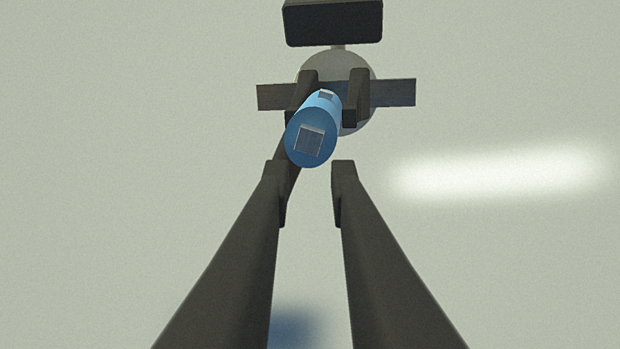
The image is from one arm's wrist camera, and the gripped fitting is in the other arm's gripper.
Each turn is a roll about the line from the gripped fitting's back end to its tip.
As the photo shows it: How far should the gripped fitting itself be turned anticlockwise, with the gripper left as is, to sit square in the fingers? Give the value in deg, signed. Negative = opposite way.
+19
